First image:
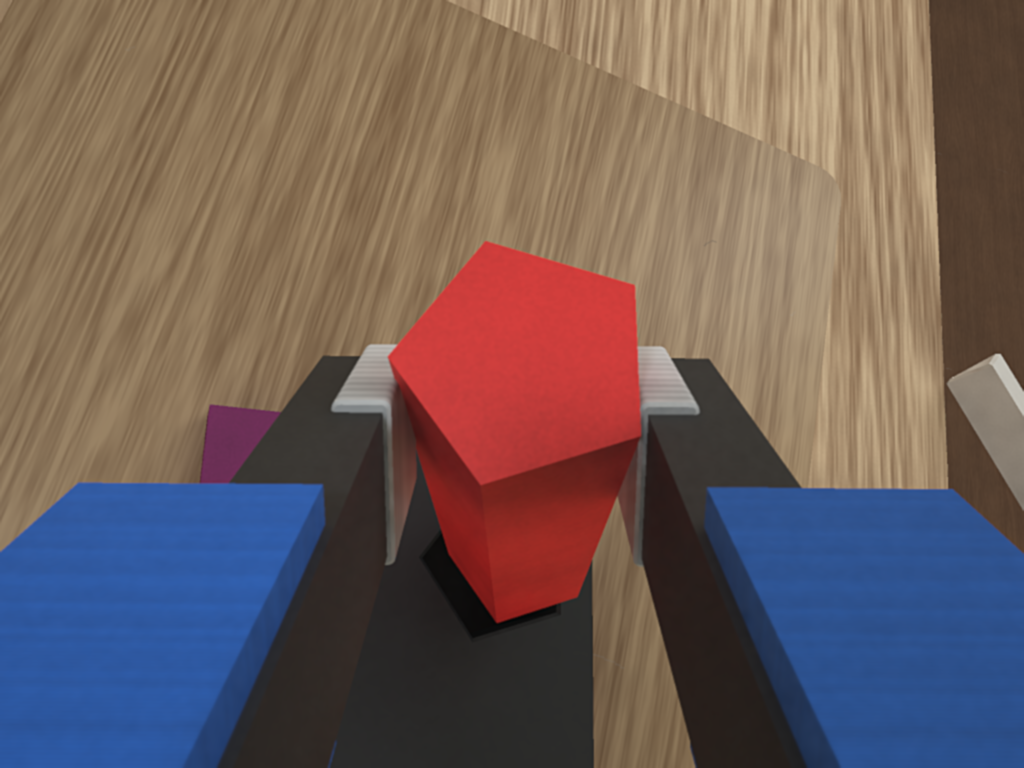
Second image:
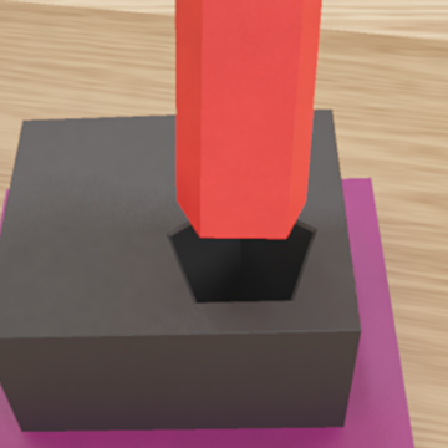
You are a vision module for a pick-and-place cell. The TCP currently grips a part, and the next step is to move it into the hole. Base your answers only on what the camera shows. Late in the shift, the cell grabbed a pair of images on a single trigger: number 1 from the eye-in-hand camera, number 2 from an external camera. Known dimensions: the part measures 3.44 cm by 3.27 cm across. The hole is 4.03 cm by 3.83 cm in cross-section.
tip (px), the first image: [519, 554]
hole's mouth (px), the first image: [498, 562]
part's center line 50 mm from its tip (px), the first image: [521, 508]
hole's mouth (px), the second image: [241, 250]
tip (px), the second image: [241, 210]
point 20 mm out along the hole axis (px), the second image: [241, 199]
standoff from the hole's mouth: 16.0 mm
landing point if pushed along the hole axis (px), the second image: [242, 250]
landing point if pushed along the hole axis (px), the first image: [499, 562]
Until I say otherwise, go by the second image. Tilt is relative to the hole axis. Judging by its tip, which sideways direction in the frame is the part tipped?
Left
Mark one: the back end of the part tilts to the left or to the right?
right
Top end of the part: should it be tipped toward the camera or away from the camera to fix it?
toward
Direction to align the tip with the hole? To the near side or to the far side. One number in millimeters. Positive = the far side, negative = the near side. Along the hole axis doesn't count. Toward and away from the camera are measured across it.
0.1
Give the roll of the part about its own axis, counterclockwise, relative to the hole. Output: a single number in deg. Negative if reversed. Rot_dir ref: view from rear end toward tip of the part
0
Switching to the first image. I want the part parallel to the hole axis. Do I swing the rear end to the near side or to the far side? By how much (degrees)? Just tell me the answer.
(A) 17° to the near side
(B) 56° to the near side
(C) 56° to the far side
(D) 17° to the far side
D
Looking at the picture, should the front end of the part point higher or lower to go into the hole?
higher
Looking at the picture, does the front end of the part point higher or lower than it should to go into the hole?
lower
